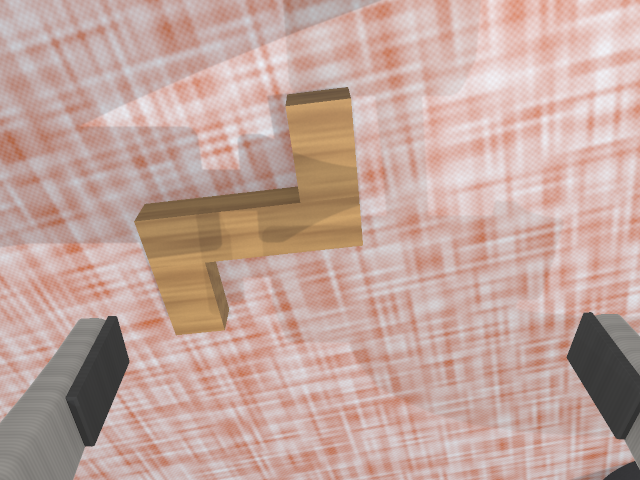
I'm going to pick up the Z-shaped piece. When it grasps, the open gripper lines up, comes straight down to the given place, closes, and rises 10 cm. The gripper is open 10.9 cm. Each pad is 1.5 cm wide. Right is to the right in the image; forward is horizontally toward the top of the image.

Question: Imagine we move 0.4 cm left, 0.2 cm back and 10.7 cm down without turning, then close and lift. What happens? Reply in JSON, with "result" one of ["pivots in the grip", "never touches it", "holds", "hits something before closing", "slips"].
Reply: {"result": "holds"}

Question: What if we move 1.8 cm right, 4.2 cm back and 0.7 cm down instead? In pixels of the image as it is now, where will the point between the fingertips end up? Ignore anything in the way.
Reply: (405, 423)
